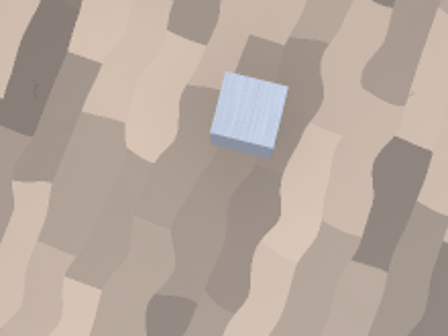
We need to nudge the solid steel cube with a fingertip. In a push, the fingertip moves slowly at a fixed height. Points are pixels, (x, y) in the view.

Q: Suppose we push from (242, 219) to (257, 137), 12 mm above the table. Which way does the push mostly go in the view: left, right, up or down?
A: up

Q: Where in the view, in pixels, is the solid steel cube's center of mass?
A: (248, 115)

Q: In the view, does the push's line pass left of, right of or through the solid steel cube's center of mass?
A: Right of it

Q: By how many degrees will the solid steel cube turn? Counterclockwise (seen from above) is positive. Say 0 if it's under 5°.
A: 19
